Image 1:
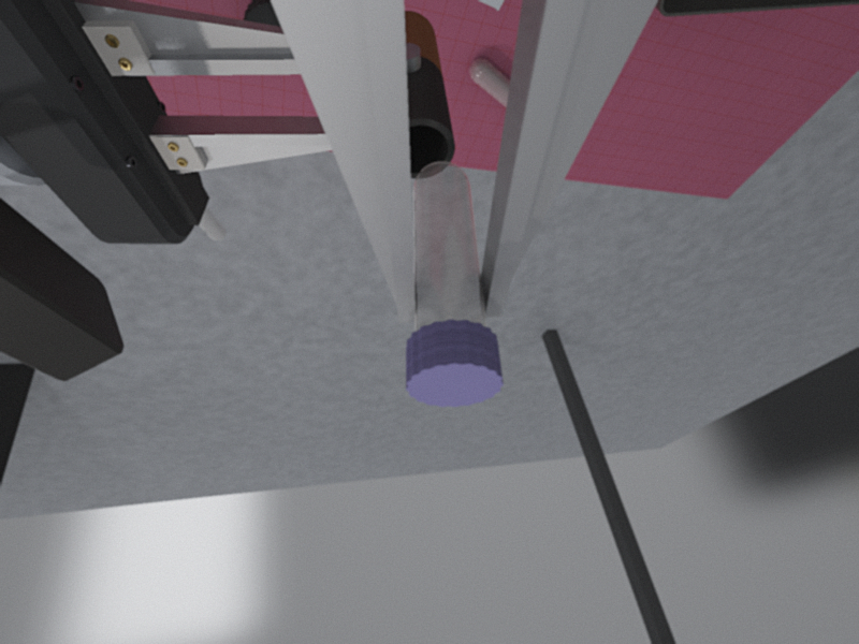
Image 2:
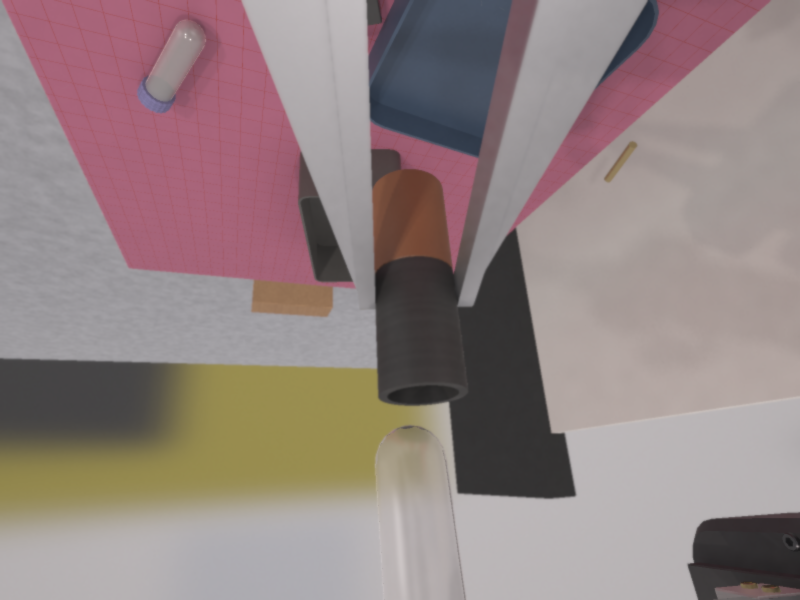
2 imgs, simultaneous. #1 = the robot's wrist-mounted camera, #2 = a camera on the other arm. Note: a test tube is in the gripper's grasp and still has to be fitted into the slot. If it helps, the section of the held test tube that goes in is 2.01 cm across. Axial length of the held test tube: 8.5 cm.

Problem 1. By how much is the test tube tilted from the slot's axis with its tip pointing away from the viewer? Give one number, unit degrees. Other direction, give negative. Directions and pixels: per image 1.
+3

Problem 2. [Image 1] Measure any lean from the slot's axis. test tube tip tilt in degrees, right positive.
3

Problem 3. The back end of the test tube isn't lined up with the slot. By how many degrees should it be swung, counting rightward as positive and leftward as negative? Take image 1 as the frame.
+3°

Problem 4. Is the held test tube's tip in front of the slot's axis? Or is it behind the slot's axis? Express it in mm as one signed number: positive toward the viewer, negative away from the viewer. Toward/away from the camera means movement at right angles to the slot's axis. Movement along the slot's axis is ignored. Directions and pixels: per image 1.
-5.2

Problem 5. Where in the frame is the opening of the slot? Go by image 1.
[419, 150]

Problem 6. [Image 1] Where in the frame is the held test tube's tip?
[440, 173]

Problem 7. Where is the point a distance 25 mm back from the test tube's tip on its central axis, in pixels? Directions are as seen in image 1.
[443, 222]

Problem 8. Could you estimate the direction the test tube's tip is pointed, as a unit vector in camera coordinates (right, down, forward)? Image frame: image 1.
[-0.03, -0.83, 0.56]

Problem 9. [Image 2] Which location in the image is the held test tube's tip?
[407, 427]

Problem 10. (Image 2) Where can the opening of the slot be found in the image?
[423, 395]

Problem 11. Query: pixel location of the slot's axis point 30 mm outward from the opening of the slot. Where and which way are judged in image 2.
[432, 511]

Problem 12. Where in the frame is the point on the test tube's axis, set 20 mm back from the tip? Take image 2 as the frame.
[414, 502]

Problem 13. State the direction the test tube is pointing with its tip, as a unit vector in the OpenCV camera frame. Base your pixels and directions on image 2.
[-0.10, -0.86, 0.50]

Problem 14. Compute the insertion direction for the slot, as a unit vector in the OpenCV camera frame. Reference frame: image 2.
[-0.05, -0.89, 0.45]

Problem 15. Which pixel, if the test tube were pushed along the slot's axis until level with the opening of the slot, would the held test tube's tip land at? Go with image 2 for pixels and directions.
[405, 401]

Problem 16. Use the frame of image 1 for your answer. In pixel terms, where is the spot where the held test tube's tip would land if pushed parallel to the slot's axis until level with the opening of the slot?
[438, 159]
